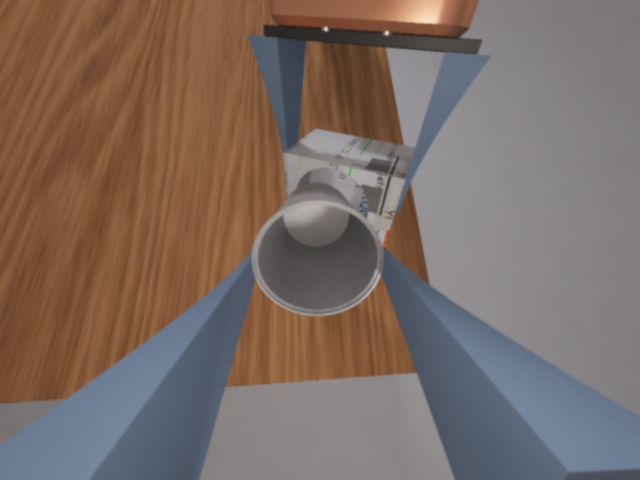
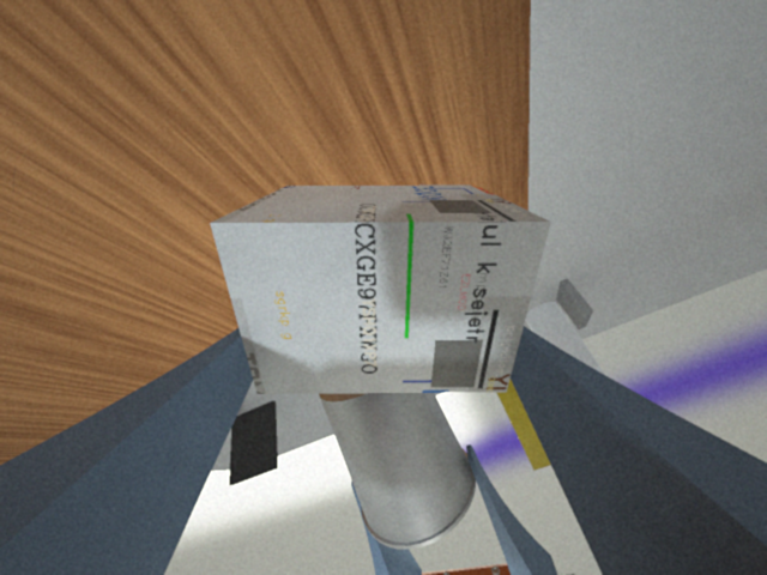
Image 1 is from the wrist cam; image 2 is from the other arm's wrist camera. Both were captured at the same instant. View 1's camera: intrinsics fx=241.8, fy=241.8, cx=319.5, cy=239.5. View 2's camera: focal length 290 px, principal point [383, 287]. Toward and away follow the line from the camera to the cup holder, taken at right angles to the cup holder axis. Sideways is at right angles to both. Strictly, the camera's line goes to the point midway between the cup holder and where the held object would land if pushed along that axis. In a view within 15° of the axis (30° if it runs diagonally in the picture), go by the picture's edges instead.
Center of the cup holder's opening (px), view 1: [330, 204]
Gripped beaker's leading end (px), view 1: [316, 216]
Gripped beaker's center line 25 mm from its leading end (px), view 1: [316, 228]
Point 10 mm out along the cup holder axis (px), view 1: [325, 211]
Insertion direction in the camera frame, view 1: [0.38, -0.60, 0.70]
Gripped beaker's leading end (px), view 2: [365, 369]
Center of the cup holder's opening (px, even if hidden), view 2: [372, 337]
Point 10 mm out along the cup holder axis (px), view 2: [372, 352]
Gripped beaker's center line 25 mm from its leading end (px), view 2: [384, 410]
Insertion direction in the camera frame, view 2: [0.00, -0.89, -0.45]
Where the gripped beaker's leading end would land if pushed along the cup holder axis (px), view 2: [364, 337]
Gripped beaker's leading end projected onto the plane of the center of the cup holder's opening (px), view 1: [326, 203]
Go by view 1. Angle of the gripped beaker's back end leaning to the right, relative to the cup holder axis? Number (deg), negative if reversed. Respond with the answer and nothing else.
12
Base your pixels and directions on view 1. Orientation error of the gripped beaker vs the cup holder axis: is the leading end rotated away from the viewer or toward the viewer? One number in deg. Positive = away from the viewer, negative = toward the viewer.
26
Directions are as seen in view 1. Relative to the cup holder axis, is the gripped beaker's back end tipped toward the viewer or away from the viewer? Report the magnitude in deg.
Toward, 26°
